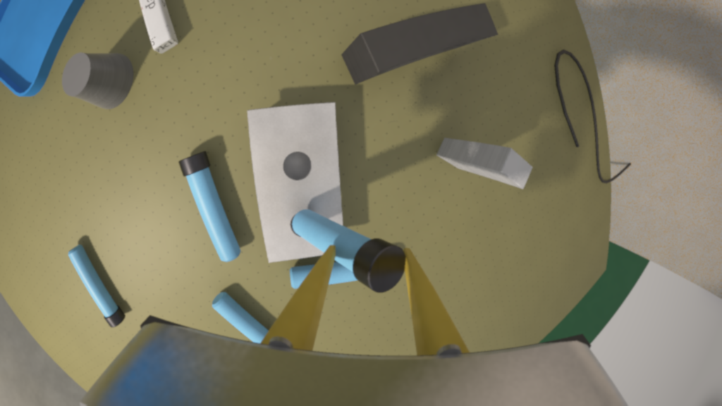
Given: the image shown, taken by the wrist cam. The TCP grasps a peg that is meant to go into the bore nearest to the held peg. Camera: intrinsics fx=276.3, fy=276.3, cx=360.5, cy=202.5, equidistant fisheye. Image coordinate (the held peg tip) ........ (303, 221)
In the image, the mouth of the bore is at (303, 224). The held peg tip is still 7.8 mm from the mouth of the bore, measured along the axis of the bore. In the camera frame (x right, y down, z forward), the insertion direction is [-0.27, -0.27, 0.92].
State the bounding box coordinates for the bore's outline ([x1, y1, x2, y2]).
[290, 211, 317, 237]
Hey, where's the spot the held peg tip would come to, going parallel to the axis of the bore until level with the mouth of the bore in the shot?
(302, 217)
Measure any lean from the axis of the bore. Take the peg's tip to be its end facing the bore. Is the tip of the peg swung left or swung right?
It's swung left.
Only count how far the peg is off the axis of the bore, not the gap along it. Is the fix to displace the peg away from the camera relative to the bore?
Yes
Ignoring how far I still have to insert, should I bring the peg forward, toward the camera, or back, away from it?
I should bring it back.
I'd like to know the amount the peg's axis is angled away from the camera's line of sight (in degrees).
30°
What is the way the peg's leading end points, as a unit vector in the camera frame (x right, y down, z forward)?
[-0.60, -0.20, 0.78]
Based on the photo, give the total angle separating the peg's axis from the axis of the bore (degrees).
21°
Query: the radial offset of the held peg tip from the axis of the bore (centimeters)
0.5 cm
